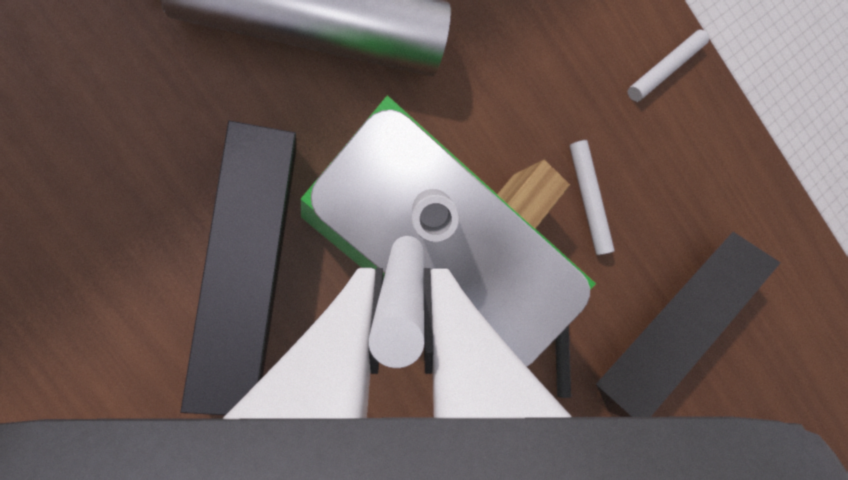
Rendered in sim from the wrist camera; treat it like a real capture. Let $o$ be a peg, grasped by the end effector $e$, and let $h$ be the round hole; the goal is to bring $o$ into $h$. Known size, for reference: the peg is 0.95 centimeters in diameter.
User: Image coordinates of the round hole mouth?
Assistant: (435, 219)

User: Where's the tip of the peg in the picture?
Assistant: (407, 251)

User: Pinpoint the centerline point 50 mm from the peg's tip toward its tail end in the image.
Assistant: (399, 316)

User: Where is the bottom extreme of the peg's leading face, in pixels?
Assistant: (407, 267)

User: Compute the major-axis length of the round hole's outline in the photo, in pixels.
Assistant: 33 px

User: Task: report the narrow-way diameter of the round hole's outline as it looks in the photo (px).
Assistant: 32 px

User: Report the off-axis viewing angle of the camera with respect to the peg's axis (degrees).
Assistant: 15 degrees

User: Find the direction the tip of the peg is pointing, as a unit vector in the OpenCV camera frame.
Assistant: [0.00, -0.23, 0.97]

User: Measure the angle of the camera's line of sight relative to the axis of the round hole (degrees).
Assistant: 8 degrees

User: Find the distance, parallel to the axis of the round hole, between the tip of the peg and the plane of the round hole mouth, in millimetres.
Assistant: Hard to tell from nearly end-on: roughly 1 to 16 mm. A side view would settle it.

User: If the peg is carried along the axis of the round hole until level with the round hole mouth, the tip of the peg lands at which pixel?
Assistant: (407, 248)

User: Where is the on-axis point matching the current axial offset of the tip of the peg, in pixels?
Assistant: (436, 221)

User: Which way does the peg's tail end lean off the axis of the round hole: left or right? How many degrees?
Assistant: left, 1 degree

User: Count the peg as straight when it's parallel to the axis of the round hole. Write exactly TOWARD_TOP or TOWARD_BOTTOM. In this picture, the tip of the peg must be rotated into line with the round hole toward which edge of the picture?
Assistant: TOWARD_BOTTOM

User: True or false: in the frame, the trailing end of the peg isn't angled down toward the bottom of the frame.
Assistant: False

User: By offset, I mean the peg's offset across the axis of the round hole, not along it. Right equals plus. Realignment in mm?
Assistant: 9 mm

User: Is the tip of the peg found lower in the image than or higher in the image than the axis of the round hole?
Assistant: lower
